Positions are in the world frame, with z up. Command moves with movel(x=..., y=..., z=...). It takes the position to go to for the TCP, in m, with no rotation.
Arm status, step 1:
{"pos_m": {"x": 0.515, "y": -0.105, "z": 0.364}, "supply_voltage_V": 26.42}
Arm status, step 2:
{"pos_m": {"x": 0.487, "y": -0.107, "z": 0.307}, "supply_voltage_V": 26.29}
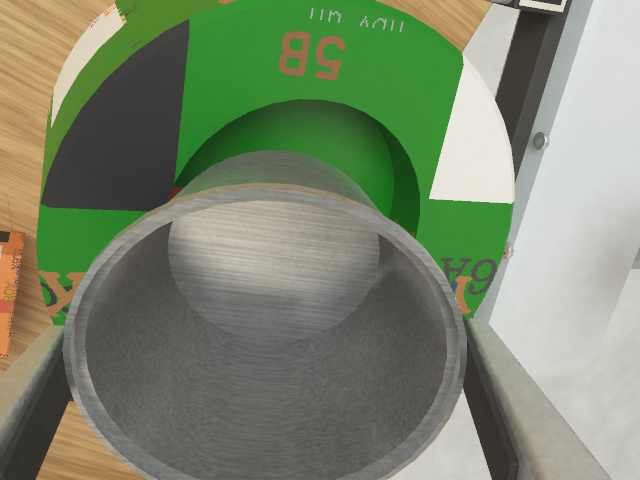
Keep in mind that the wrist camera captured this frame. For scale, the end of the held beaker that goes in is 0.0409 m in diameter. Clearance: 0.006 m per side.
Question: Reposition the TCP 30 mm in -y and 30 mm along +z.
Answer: movel(x=0.487, y=-0.137, z=0.337)

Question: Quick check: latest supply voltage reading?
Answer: 26.29 V
